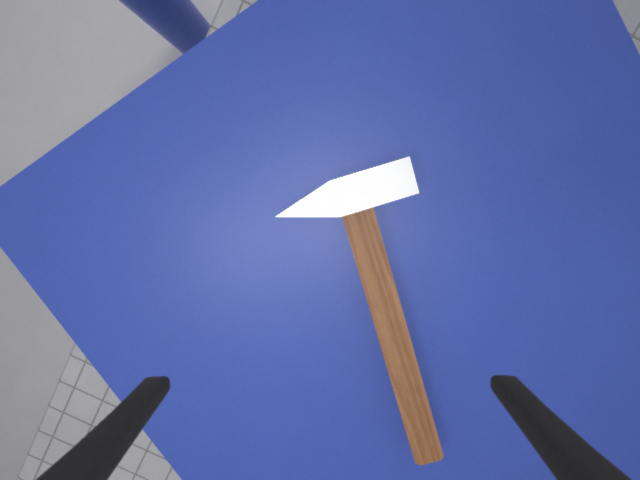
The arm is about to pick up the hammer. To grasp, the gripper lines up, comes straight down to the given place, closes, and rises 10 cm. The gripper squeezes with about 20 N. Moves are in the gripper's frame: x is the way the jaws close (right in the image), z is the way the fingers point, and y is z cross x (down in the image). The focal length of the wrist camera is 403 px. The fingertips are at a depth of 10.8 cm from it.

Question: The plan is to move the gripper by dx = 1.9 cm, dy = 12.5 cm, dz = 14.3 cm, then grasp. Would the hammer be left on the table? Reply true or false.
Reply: true

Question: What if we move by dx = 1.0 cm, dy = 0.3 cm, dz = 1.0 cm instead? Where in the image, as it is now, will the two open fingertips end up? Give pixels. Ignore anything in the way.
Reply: [217, 376] and [509, 375]
